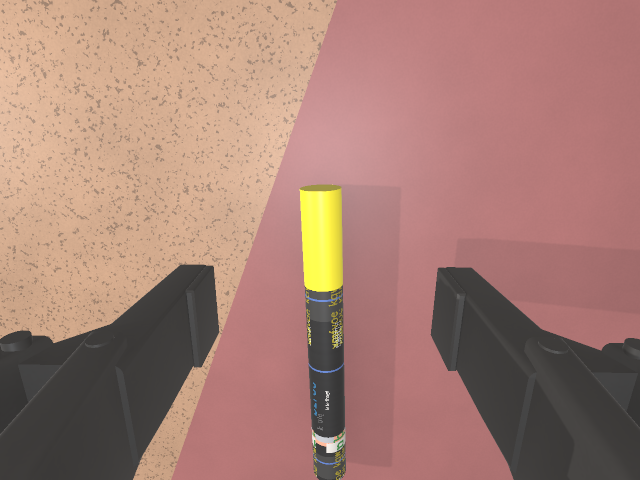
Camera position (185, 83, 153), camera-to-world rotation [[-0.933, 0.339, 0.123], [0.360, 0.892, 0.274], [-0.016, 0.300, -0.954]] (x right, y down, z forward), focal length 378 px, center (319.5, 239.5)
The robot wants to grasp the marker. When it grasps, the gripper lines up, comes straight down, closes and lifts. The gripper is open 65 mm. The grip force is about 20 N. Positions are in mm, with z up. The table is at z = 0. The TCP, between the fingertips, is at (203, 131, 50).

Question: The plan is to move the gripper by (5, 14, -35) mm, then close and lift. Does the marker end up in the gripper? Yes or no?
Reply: No

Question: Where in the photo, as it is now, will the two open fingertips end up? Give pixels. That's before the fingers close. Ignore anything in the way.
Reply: (244, 293) and (407, 295)

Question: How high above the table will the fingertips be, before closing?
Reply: 16 mm

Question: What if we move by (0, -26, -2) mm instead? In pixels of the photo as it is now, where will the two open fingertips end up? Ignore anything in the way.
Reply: (178, 219) and (406, 221)

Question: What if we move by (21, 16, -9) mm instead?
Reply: (190, 345) and (380, 347)

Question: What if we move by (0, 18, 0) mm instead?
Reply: (241, 347) and (449, 350)

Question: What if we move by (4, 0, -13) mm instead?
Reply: (217, 286) and (412, 288)
